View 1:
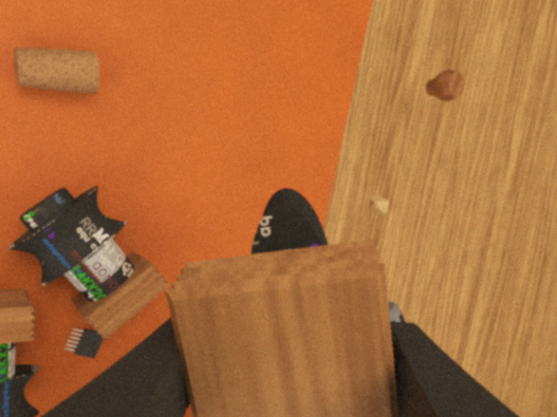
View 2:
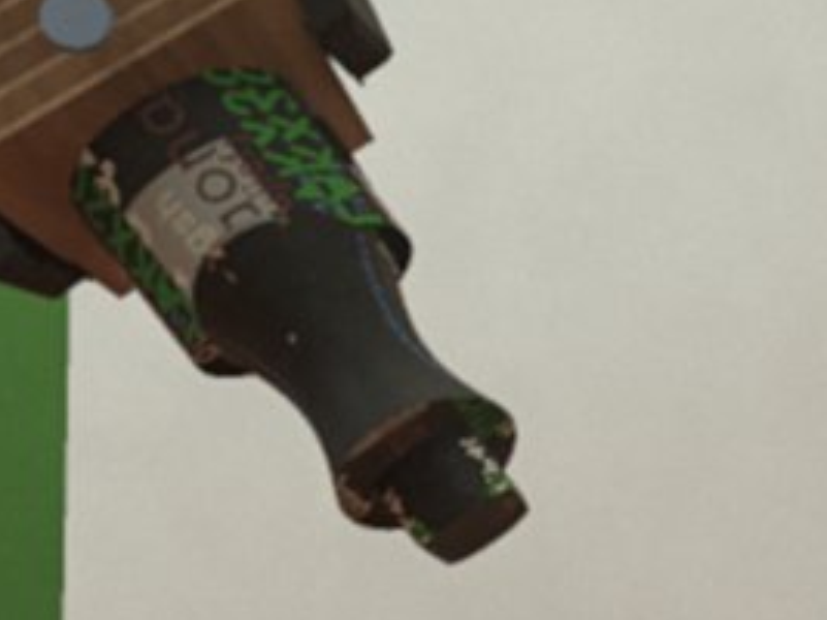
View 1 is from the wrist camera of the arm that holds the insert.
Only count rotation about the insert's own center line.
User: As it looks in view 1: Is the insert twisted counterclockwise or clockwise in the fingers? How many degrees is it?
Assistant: 10 degrees counterclockwise

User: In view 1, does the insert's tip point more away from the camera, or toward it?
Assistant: away
